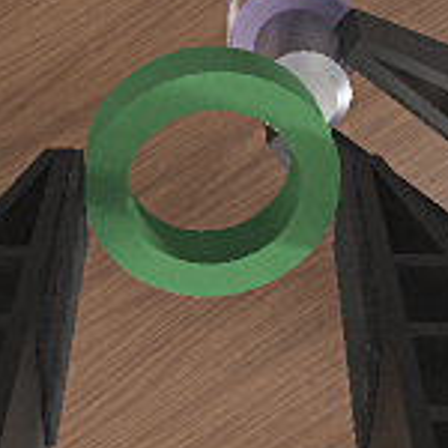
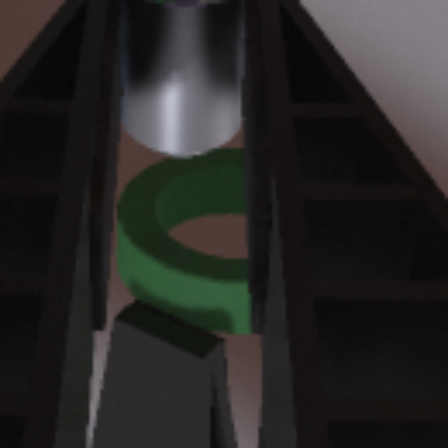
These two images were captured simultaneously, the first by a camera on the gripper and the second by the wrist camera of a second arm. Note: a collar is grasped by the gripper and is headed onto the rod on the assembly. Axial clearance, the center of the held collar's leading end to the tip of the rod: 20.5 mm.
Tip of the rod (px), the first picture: (304, 101)
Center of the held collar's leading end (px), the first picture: (207, 158)
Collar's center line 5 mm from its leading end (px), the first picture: (211, 179)
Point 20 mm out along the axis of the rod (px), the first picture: (314, 165)
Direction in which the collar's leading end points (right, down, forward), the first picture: [-0.08, -0.53, 0.85]
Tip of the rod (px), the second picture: (181, 130)
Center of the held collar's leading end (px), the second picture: (237, 210)
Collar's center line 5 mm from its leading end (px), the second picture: (234, 243)
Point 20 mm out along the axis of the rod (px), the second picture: (179, 266)
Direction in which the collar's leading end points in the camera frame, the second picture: [0.03, -0.88, -0.48]
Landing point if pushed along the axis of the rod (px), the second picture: (243, 74)
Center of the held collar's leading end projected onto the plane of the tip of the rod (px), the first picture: (209, 93)
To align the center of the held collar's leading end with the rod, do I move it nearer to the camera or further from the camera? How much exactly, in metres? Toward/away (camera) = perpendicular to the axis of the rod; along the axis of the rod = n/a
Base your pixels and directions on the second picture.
Nearer, 0.0110 m
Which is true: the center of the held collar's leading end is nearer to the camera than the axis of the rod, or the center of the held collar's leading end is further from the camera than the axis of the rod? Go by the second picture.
Further
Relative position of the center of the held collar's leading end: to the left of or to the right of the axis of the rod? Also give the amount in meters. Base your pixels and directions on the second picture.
Right, 0.0067 m
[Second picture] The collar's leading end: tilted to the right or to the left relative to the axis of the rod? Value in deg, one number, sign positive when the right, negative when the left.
1
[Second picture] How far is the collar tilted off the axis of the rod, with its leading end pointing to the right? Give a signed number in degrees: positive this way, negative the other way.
1
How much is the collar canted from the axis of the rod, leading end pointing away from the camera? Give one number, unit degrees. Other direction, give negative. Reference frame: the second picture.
6
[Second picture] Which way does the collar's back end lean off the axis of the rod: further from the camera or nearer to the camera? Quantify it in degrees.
Nearer, 6°
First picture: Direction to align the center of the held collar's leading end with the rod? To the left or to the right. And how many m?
Right, 0.0127 m
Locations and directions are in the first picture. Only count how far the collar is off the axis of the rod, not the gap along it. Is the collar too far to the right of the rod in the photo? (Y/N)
N
